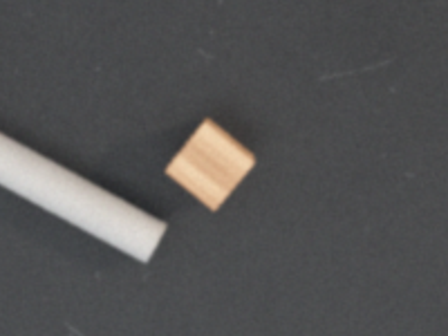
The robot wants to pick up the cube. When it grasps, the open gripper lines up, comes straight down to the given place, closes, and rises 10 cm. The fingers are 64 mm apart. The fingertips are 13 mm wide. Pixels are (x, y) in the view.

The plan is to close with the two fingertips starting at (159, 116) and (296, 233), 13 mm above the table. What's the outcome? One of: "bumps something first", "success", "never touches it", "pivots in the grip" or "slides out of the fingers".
success
